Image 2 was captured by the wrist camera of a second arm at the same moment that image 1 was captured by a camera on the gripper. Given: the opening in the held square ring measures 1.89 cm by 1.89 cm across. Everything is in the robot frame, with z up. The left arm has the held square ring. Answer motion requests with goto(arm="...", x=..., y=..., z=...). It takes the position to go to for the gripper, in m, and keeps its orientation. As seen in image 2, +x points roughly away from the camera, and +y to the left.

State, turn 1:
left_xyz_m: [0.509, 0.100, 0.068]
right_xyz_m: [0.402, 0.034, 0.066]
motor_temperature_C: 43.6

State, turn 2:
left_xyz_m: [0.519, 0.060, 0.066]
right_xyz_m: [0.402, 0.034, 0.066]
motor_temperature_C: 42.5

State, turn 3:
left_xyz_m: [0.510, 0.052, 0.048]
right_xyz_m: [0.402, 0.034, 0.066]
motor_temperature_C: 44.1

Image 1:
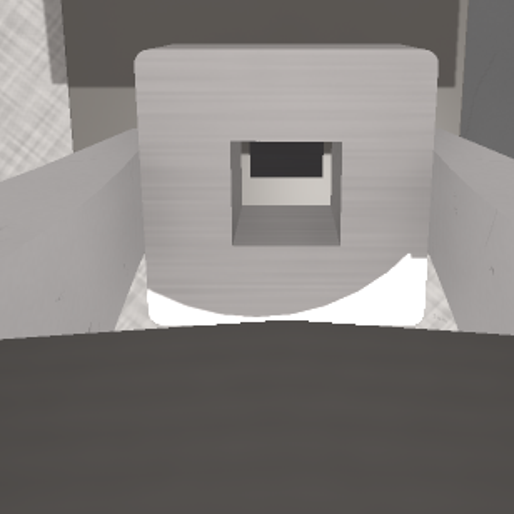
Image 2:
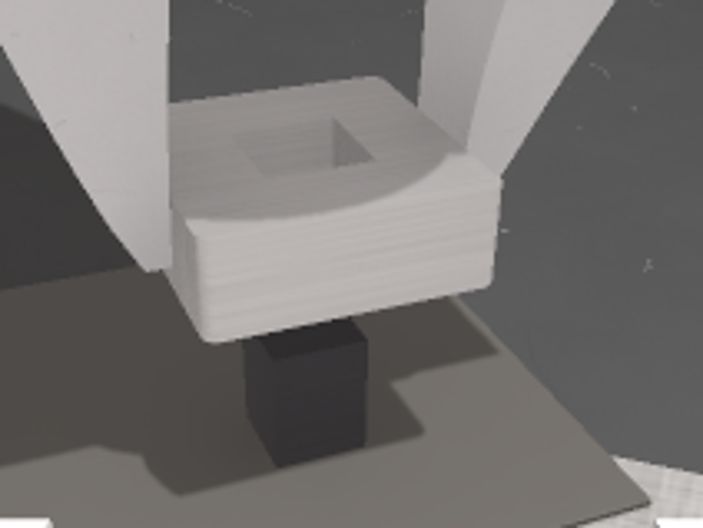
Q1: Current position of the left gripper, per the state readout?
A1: [0.510, 0.052, 0.048]
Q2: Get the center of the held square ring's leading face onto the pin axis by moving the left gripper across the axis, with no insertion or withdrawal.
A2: goto(arm="left", x=0.510, y=0.052, z=0.048)
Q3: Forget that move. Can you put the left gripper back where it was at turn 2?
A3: goto(arm="left", x=0.519, y=0.060, z=0.066)
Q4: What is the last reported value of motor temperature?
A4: 44.1 C
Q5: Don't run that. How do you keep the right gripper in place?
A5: goto(arm="right", x=0.402, y=0.034, z=0.066)
